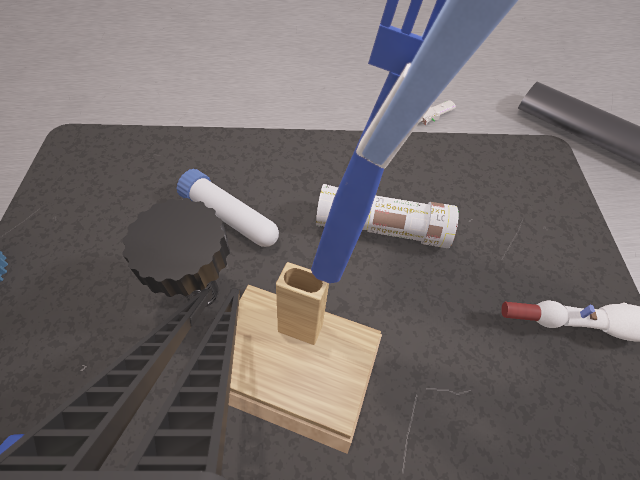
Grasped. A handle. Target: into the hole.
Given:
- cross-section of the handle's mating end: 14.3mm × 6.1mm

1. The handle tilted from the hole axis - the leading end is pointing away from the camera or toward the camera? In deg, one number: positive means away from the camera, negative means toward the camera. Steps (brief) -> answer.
If it were straight, the handle would be seen about 34° from end-on
It's seen about 33° from end-on
Its rear end leans 34 - 33 = 1° toward the camera, so its leading end points away from the camera
Final answer: +1

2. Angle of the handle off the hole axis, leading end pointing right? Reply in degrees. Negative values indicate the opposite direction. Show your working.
Leading end at (324, 278)
50 mm back along its center line: (350, 208)
If it were straight, that would be at (333, 203)
The difference has a component of 17.1 px right
At about 2.69 px/mm, that's 17.1 / 2.69 = 6.4 mm
Its rear end leans asin(6.4 / 50) = 7° that way, so its leading end points left
Final answer: -7

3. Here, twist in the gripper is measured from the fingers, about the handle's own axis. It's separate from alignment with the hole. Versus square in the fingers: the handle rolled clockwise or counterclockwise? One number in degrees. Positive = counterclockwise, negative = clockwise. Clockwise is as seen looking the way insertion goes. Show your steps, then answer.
Across its leading end, its midline runs from (315, 274) to (332, 281)
Square in the fingers, that would run from (315, 274) to (332, 281)
So it's rolled about 0°
Final answer: 0
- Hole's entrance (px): (303, 280)
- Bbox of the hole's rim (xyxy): [283, 268, 322, 292]
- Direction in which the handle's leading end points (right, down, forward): [-0.19, 0.59, 0.79]
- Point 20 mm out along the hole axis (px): (304, 254)
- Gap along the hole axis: 2.7 mm
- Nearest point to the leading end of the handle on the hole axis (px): (303, 276)
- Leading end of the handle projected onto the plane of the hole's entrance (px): (323, 281)
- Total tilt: 7 degrees
